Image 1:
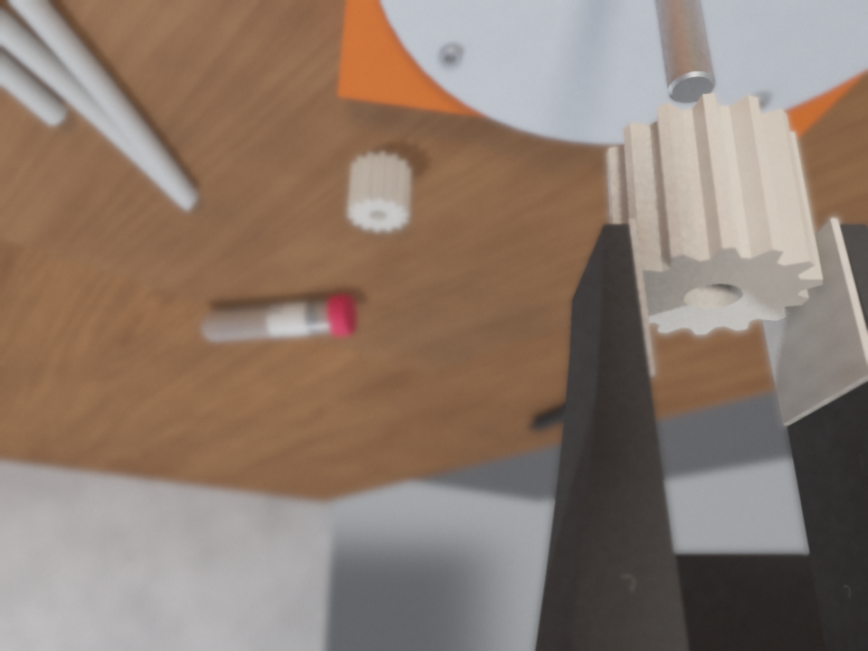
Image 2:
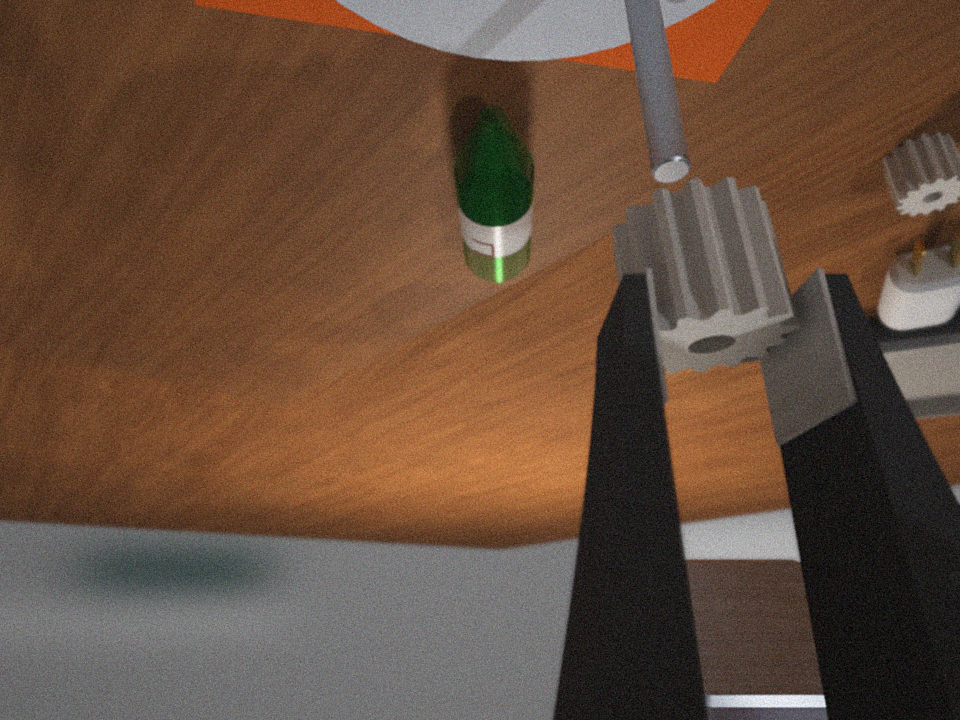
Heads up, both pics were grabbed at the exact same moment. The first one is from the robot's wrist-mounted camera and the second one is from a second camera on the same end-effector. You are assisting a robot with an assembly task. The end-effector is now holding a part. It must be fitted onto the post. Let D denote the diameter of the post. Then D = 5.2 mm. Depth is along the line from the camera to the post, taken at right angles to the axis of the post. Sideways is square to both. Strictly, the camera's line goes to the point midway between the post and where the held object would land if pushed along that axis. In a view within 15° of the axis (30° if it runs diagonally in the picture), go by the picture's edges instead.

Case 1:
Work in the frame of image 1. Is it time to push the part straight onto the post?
Not yet. Shift the part 1 mm right. Then push it straight on.
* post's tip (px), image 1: (691, 90)
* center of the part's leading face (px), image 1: (696, 155)
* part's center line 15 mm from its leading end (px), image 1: (710, 277)
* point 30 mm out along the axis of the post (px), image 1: (731, 335)
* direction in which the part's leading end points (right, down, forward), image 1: [0.05, -0.91, 0.40]
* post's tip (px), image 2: (671, 172)
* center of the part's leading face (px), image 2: (685, 225)
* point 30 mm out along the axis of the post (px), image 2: (707, 376)
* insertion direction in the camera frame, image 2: [-0.02, -0.92, 0.39]
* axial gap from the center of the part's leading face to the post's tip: 9 mm
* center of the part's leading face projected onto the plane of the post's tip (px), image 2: (676, 171)
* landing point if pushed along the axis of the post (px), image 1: (686, 91)
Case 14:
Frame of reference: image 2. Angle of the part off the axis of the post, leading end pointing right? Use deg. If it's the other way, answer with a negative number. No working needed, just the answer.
-2
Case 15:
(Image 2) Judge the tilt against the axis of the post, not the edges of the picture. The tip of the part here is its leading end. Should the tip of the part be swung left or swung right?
It should be swung right.
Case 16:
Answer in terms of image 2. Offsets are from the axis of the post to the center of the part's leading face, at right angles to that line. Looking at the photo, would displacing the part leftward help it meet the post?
Yes
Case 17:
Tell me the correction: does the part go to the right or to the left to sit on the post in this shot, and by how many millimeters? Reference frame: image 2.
To the left, 1 millimeter
